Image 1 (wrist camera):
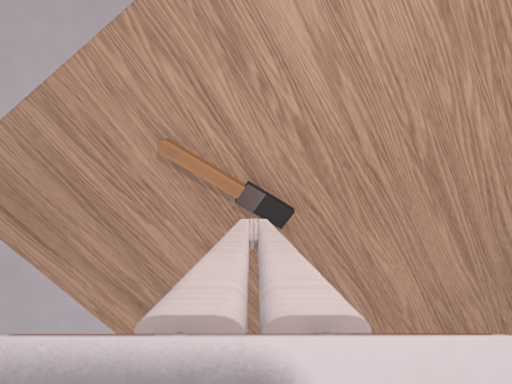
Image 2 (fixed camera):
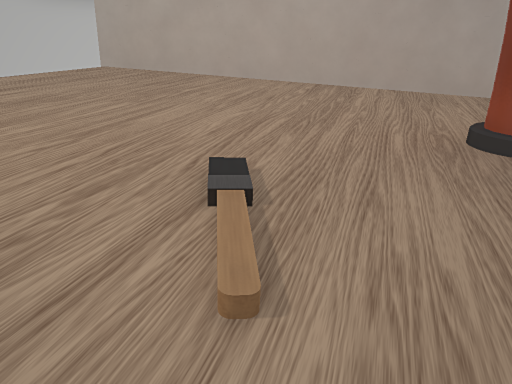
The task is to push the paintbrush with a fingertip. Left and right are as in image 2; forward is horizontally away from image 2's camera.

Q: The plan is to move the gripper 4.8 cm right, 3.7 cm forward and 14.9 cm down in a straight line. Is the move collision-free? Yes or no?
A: Yes
